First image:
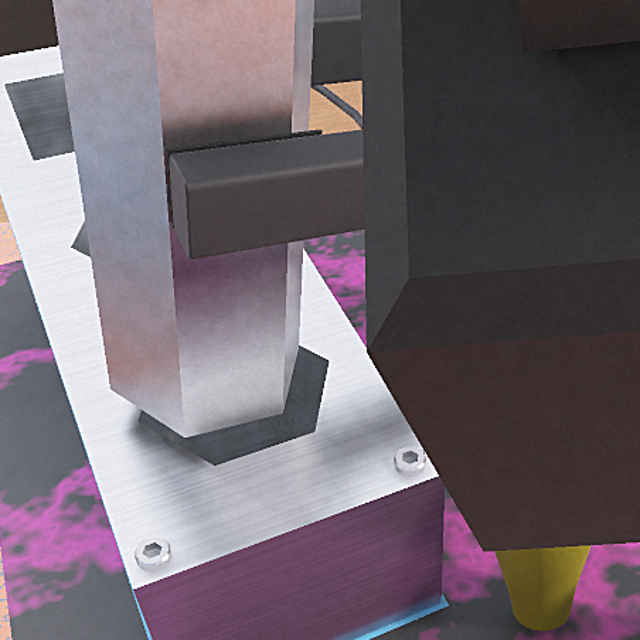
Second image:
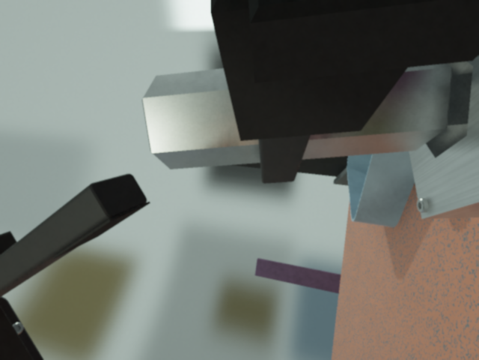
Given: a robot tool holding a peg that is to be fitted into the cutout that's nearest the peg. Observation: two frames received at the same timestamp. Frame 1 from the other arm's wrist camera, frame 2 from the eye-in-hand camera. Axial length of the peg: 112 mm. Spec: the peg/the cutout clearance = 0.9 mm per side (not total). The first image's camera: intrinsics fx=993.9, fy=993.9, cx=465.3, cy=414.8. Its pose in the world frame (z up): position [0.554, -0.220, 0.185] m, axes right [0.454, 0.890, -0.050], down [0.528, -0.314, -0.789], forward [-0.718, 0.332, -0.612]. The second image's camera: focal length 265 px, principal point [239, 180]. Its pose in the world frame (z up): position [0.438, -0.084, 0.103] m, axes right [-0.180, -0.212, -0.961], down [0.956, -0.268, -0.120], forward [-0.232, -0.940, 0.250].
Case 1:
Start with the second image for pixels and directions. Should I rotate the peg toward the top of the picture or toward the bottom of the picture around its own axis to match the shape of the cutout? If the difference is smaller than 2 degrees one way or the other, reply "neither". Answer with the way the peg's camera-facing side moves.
neither

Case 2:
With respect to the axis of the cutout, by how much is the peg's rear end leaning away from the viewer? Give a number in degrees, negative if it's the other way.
-6.7

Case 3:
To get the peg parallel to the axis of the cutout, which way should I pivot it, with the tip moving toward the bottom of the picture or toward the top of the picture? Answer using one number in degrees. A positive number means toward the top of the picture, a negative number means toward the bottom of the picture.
+1.0

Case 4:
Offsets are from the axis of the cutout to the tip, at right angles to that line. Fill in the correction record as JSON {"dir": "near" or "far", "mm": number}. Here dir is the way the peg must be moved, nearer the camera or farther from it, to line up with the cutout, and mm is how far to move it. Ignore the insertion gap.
{"dir": "near", "mm": 6.1}
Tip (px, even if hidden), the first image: [208, 370]
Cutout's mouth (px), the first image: [236, 389]
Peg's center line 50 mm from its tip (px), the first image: [199, 177]
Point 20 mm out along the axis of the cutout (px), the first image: [223, 322]
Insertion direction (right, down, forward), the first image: [-0.04, 0.68, 0.74]
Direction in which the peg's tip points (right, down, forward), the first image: [-0.15, 0.68, 0.72]
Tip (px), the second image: [420, 100]
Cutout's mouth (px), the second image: [438, 103]
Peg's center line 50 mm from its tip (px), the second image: [300, 111]
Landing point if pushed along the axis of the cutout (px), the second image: [431, 99]
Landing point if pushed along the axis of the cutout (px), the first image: [211, 382]
